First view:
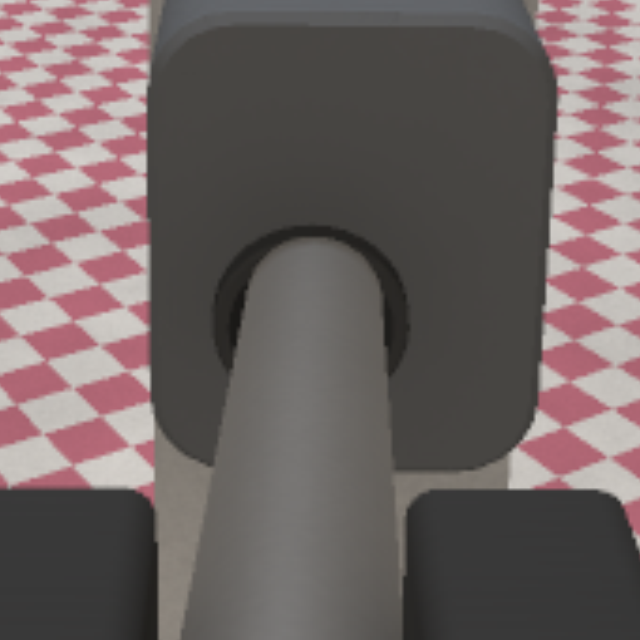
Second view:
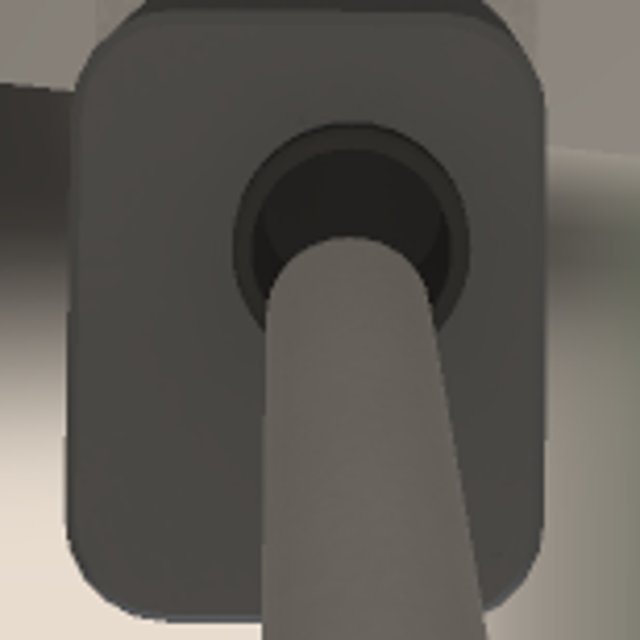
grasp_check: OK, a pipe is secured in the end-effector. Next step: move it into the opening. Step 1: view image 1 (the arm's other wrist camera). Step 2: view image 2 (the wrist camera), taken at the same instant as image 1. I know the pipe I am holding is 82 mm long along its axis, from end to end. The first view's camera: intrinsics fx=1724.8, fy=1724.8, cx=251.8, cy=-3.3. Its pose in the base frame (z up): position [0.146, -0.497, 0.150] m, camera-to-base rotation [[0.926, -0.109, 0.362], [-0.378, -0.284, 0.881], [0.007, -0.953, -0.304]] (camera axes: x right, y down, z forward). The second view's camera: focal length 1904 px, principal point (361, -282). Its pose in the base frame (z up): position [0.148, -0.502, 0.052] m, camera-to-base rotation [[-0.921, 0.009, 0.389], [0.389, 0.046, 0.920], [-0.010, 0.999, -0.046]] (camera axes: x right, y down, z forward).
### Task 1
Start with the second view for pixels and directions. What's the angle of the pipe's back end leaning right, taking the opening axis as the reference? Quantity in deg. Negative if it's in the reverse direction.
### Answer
2

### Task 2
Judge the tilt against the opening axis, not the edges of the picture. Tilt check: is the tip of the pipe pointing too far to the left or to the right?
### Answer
left

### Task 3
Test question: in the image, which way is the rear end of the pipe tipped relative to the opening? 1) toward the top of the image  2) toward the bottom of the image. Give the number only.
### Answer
2

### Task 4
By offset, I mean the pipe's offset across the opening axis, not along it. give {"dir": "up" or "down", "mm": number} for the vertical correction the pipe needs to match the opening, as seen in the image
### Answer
{"dir": "up", "mm": 3.7}
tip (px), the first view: (314, 302)
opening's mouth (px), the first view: (311, 329)
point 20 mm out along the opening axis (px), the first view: (316, 469)
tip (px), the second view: (348, 315)
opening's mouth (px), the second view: (351, 249)
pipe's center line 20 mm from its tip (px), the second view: (361, 478)
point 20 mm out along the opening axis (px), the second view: (349, 332)
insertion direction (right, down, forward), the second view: [0.00, 0.05, 1.00]
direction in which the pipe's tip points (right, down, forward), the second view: [-0.04, -0.14, 0.99]
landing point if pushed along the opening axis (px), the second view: (348, 305)
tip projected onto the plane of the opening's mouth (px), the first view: (313, 288)

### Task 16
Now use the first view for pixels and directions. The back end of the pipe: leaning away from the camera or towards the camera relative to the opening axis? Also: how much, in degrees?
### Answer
11° towards

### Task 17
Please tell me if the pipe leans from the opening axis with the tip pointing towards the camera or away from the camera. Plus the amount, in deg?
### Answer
11° away

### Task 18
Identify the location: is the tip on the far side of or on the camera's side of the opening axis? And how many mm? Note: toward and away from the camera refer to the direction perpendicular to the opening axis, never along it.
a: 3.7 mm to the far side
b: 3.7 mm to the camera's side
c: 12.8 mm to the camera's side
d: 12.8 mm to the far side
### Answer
b

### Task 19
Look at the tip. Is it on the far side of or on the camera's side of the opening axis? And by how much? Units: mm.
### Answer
3.7 mm to the camera's side

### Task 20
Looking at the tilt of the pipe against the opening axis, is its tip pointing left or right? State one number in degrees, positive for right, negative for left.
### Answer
2

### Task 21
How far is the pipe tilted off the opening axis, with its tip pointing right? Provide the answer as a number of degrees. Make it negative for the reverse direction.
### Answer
2
